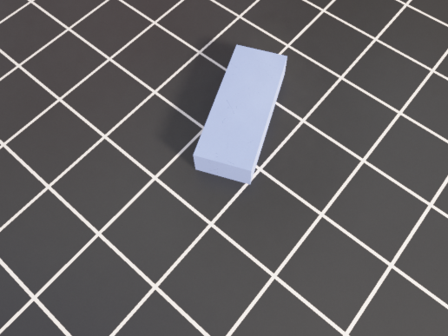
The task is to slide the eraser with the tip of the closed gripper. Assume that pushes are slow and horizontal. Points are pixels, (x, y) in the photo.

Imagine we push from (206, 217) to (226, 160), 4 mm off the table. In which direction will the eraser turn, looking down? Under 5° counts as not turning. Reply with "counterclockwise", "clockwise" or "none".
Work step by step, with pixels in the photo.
In the photo, it goes mostly up.
The center of mass is at (243, 110).
The push's line passes through the center of mass.
Pushing up, through the center of mass, slides it with almost no turn.
Answer: none
